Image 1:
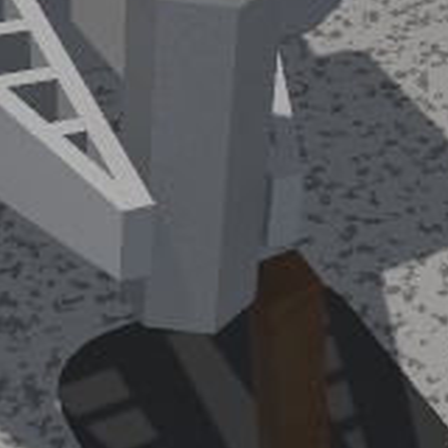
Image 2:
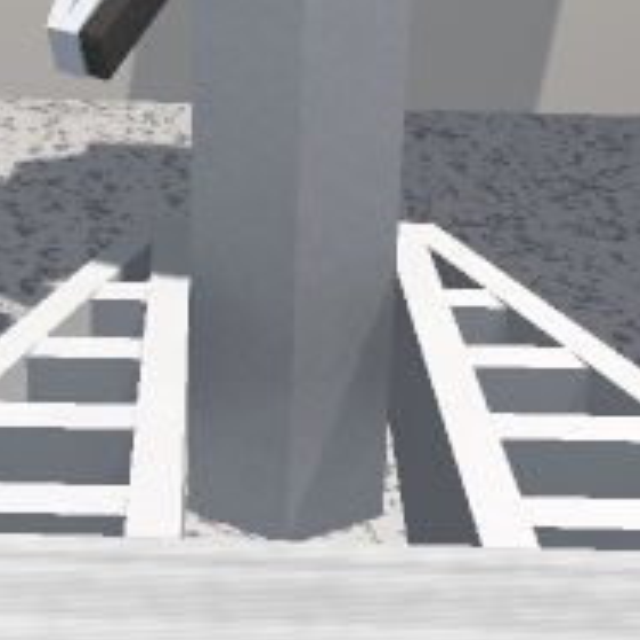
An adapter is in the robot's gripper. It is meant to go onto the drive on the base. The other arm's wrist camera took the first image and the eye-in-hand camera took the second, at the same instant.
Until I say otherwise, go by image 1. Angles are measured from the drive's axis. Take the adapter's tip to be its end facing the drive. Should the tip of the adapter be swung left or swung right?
It should be swung right.

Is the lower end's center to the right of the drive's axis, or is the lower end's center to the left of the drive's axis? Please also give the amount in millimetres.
10.1 mm left

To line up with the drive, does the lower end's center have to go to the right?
yes

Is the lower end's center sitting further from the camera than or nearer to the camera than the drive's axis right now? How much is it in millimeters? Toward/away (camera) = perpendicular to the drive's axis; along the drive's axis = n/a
3.9 mm nearer

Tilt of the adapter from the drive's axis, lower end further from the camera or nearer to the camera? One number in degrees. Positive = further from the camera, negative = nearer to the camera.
-3

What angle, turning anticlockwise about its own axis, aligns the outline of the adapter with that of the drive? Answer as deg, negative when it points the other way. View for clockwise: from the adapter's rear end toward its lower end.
1

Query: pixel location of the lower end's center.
[186, 294]

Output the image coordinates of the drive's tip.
[282, 274]

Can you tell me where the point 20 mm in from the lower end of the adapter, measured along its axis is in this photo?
[196, 129]

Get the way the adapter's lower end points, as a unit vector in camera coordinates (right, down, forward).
[-0.09, 0.78, 0.62]

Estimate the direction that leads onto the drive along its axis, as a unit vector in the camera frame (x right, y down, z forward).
[0.04, 0.74, 0.67]

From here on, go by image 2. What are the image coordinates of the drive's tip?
[111, 489]

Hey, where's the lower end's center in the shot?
[282, 486]

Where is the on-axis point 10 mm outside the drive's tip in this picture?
[133, 351]

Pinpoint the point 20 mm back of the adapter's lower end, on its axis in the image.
[291, 195]

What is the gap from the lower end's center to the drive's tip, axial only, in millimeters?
2.1

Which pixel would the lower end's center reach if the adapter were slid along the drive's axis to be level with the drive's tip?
[277, 514]

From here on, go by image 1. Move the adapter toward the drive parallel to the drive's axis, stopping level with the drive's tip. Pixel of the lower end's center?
[188, 308]

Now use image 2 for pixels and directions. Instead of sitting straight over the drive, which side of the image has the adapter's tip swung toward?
Right
